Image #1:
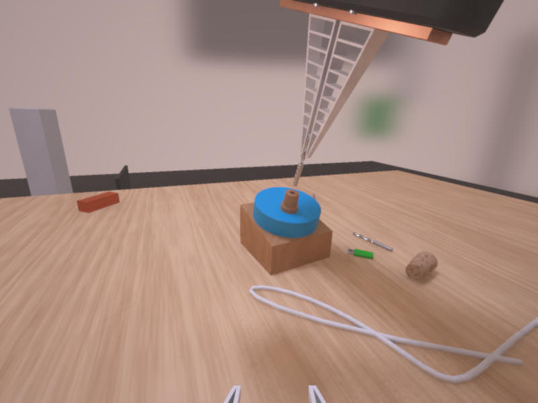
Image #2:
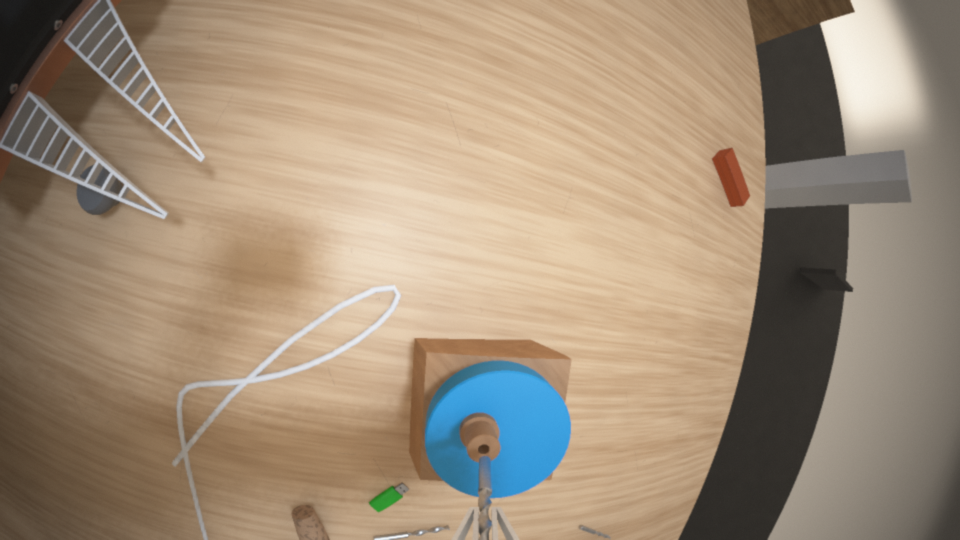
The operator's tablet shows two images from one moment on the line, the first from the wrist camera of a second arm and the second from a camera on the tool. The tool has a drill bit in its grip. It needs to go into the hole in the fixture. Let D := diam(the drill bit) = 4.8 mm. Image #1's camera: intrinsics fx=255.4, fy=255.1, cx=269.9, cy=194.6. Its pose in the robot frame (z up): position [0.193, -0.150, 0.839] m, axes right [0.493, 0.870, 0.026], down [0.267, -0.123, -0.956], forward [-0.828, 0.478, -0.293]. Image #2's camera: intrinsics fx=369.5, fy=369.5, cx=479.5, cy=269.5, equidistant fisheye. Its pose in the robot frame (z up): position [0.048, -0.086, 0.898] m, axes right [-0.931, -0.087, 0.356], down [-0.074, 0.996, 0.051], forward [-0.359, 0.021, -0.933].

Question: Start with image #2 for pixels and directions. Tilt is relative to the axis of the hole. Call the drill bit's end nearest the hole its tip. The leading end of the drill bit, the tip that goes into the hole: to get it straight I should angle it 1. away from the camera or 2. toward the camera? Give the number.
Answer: 2
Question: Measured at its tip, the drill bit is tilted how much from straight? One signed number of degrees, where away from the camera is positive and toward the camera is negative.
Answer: +3°
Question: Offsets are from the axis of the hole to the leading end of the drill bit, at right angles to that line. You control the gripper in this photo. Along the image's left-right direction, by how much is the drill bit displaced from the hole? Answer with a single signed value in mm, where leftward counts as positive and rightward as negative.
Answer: +0.7 mm
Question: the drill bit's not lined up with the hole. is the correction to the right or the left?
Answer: to the right
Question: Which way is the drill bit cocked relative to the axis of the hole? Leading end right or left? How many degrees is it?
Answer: 7° right
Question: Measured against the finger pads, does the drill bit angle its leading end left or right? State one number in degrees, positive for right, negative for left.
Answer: 0
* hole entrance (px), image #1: [292, 192]
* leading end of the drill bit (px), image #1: [294, 185]
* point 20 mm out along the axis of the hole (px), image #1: [296, 175]
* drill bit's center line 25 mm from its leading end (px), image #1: [301, 163]
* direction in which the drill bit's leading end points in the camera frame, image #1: [-0.19, 0.79, 0.59]
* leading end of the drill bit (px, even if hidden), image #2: [484, 460]
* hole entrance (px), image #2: [483, 449]
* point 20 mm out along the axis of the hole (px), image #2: [490, 473]
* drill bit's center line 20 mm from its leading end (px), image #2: [484, 485]
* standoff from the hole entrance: 8.9 mm
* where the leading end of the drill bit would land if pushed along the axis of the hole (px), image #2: [482, 449]
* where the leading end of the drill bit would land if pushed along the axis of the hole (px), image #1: [293, 192]
